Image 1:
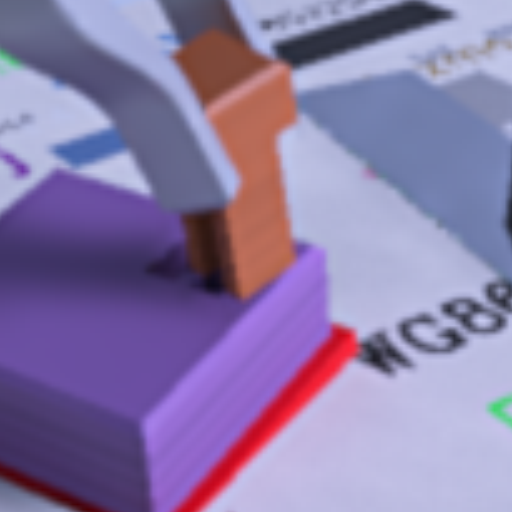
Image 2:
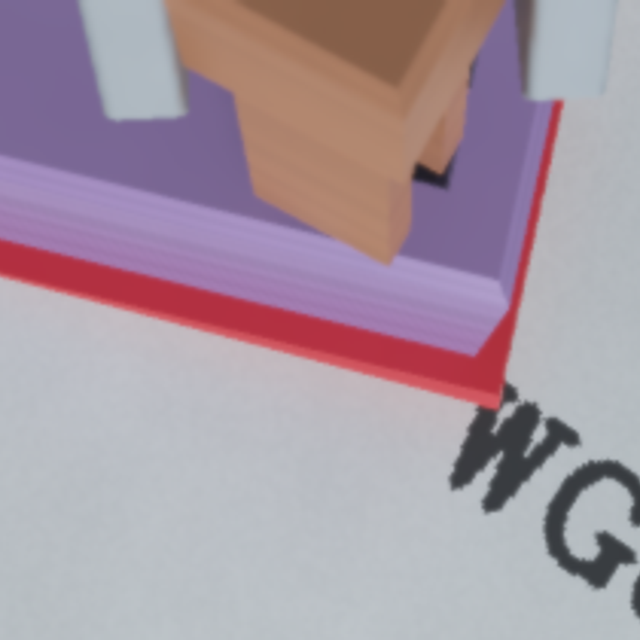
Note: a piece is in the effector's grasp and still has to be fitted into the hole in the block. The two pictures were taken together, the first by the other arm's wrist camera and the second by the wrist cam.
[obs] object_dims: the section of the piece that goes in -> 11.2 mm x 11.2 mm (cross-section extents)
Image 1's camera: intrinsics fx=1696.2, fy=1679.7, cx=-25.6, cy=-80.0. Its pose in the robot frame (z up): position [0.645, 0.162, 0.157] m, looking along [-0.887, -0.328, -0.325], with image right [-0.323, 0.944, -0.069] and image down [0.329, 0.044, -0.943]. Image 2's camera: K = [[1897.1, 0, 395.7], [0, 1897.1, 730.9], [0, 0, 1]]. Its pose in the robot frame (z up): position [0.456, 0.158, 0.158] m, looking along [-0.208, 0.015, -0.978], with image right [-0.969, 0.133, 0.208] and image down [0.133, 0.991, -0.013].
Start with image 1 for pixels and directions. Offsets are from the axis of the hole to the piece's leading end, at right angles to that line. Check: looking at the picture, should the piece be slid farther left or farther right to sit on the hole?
Farther left
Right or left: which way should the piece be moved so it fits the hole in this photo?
left
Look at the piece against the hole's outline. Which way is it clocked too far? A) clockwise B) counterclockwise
A
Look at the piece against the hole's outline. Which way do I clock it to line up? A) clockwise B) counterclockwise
B
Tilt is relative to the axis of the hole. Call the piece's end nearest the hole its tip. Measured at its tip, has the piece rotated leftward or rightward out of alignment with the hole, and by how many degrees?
Rightward, 4°
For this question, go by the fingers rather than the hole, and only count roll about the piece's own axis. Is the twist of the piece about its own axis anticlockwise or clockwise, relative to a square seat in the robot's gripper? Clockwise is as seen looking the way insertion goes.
Clockwise
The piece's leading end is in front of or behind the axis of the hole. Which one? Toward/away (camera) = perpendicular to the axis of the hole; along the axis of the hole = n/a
In front
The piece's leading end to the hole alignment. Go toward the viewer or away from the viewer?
Away
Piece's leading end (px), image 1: (242, 265)
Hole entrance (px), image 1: (204, 261)
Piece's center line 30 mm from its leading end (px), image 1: (215, 104)
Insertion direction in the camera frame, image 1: [0.12, 0.91, 0.39]
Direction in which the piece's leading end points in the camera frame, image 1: [0.20, 0.86, 0.47]
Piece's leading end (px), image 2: (358, 165)
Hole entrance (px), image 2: (381, 82)
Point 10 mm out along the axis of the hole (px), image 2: (398, 29)
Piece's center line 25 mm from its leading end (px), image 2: (351, 15)
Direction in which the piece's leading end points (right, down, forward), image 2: [0.00, 0.06, 1.00]
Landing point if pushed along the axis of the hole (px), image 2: (356, 173)
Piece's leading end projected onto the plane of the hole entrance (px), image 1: (243, 275)
